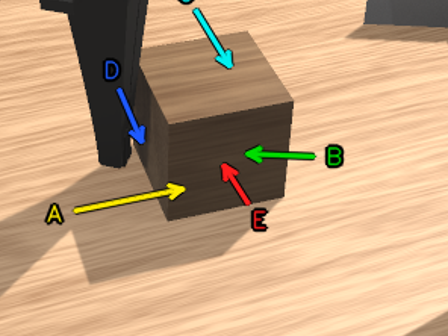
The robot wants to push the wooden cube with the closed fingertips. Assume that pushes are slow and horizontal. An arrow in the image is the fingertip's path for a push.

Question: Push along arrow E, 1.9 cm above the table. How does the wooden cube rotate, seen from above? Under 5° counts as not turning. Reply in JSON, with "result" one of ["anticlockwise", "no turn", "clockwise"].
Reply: {"result": "no turn"}
